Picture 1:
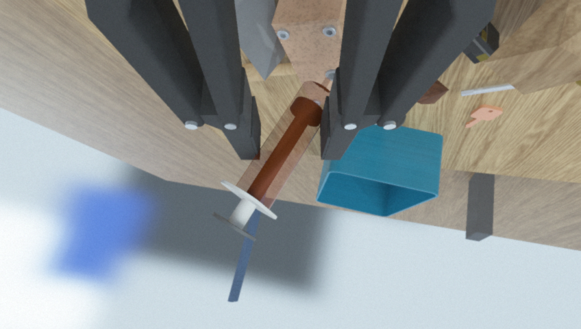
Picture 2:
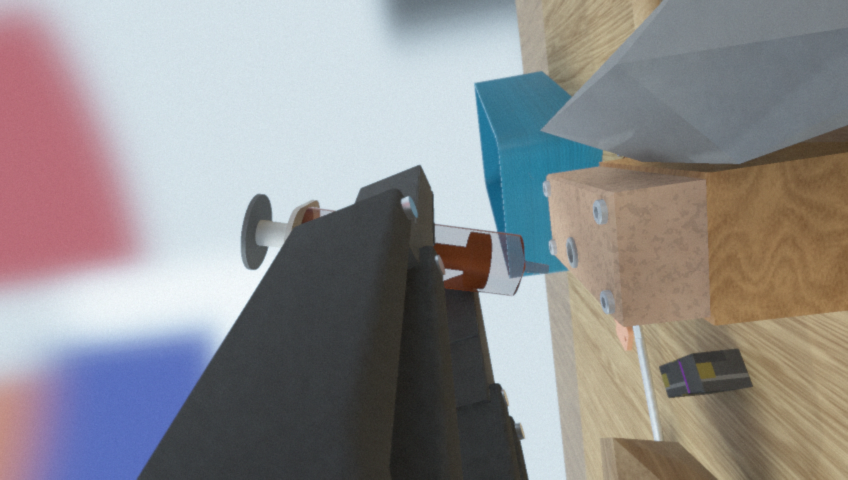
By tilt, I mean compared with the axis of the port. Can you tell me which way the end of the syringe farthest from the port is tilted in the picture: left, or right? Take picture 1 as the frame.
Left

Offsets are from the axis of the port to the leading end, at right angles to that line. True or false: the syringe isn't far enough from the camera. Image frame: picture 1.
True

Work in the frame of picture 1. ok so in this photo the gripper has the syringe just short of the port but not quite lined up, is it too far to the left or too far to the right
too far to the left

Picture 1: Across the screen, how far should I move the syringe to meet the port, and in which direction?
3 mm to the right
